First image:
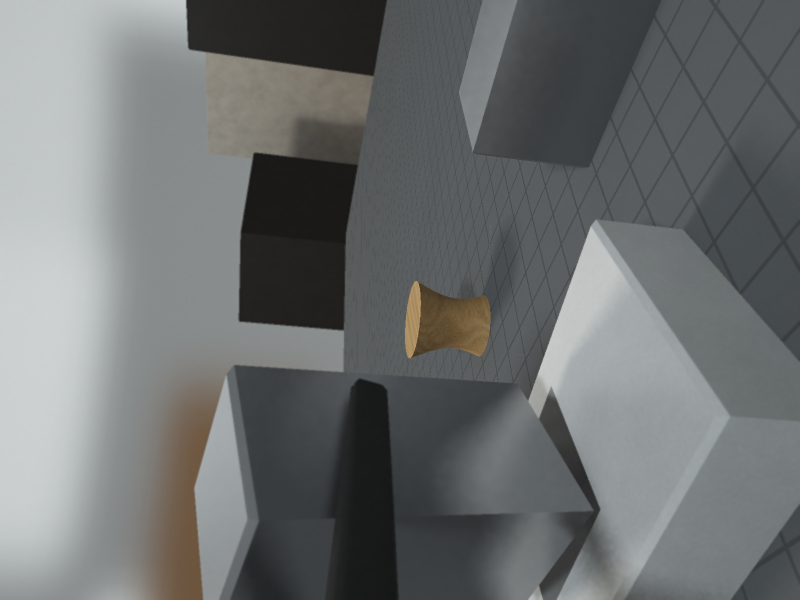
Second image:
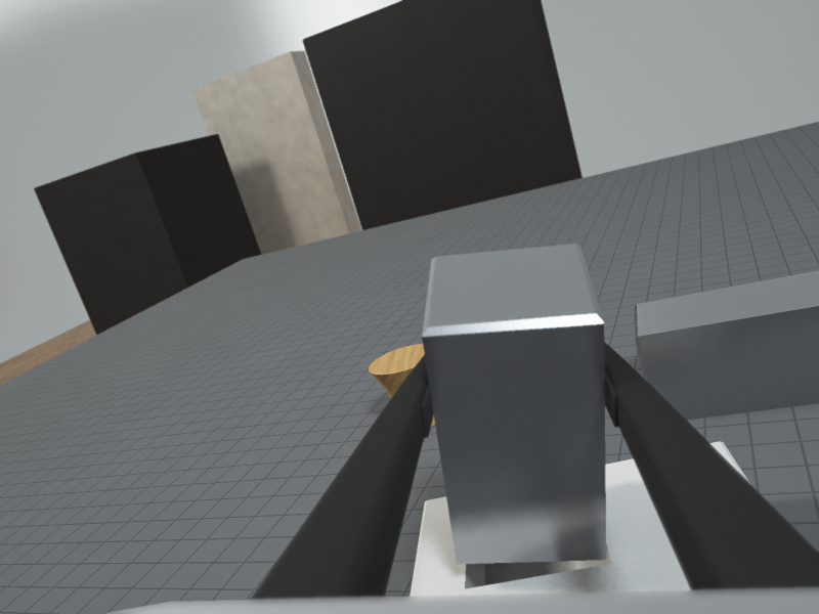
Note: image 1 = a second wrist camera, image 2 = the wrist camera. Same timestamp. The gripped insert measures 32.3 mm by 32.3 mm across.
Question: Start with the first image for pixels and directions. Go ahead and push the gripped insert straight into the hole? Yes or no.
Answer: No. Swing the gripped insert's rear end 3.1 degrees up in the image and 15.7 degrees away from the camera, pivoting on its leading end. Then guide it straight in.
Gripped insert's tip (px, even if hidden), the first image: [521, 496]
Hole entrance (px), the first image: [549, 497]
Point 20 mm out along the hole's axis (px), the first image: [455, 493]
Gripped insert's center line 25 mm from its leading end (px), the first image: [413, 497]
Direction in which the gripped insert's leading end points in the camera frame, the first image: [0.90, 0.11, 0.42]
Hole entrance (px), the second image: [532, 532]
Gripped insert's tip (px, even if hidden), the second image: [526, 511]
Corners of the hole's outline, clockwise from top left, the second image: [468, 507], [590, 483], [611, 563], [464, 589]
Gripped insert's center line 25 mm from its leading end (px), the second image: [519, 429]
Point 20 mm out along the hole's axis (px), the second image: [511, 460]
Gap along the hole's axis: 5.9 mm
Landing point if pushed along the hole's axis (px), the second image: [532, 532]
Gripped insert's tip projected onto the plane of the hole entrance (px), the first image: [549, 497]

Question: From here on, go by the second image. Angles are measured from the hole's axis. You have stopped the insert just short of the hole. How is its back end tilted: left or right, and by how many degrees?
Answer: Right, 8.2°

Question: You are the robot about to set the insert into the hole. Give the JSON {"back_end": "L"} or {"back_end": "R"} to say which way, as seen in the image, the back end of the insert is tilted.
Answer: {"back_end": "R"}
